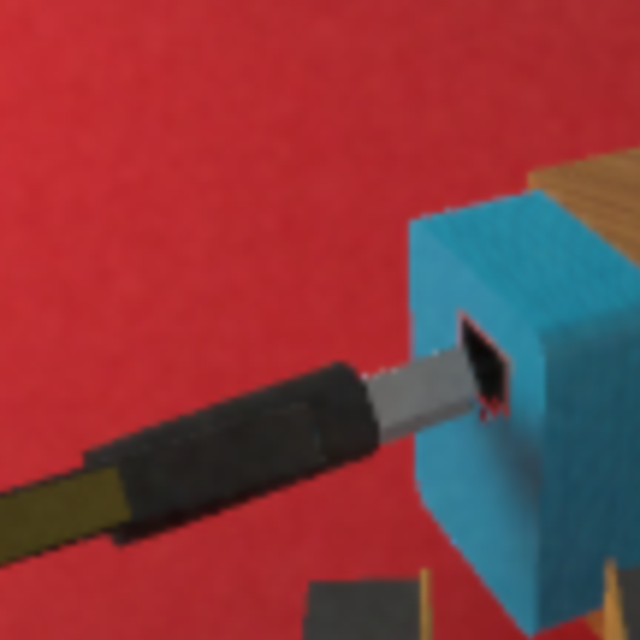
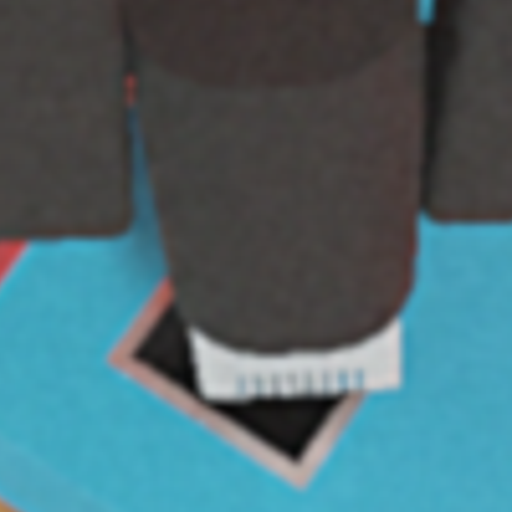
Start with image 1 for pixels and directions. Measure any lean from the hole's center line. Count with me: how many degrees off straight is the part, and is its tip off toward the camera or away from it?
3 degrees, away from the camera.
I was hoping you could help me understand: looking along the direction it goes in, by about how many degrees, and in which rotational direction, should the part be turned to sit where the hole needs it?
37° clockwise
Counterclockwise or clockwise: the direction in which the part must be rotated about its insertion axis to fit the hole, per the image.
clockwise
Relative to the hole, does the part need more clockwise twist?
Yes.
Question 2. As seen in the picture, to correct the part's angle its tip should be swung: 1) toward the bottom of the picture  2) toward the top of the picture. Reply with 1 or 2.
1
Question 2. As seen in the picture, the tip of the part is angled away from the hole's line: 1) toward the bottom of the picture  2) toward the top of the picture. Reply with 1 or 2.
2
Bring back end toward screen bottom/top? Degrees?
Toward screen top, 3°
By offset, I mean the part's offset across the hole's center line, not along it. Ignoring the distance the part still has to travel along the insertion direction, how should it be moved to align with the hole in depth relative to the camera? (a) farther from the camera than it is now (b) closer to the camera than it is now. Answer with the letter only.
b
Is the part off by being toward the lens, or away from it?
Away from the lens, 3 mm.
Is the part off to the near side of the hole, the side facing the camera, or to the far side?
far
